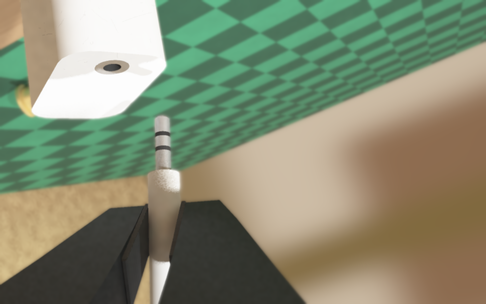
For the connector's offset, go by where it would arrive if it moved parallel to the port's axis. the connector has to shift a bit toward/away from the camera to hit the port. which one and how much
toward, 8.4 mm
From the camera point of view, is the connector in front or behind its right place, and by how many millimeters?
Behind, 8.4 mm
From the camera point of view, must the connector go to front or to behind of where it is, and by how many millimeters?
To front, 8.4 mm
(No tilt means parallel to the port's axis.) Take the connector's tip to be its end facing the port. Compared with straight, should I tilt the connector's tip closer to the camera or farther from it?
Closer to the camera.
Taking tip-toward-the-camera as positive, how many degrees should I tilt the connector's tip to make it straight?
5 degrees
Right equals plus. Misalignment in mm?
9.3 mm
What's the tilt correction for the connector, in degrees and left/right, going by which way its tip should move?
7° left
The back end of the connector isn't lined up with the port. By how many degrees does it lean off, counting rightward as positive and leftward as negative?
-7°
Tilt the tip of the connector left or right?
Left
